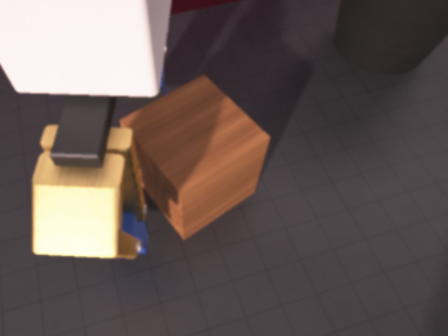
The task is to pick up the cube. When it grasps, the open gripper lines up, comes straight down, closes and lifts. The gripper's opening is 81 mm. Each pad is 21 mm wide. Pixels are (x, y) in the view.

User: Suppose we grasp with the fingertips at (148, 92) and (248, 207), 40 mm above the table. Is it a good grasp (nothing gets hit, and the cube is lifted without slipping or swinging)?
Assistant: Yes
